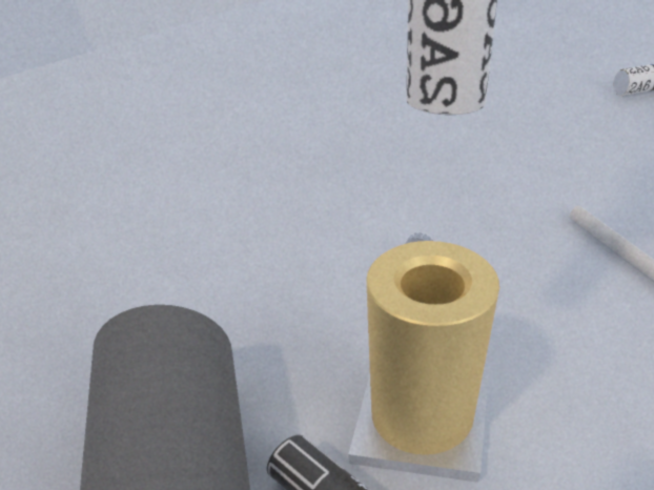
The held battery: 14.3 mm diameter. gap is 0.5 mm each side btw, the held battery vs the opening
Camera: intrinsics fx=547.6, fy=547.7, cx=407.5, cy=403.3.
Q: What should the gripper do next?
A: Tilt the held battery's back end 6° towards the camera, pivoting on its tip. Then guide it straight in.
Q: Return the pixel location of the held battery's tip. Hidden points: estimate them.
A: (445, 103)
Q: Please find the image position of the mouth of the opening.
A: (433, 278)
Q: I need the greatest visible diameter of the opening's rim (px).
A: 65 px
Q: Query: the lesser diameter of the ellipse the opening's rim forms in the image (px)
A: 41 px
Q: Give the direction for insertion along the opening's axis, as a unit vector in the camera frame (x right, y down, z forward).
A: [-0.03, 0.63, 0.77]
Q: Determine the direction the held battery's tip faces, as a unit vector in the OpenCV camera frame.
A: [-0.02, 0.72, 0.70]
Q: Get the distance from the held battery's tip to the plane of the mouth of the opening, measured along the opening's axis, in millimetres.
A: 38.6 mm
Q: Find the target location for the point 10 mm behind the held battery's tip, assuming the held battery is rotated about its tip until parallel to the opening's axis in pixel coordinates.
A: (450, 39)
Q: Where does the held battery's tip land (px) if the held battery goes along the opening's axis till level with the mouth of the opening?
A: (432, 277)
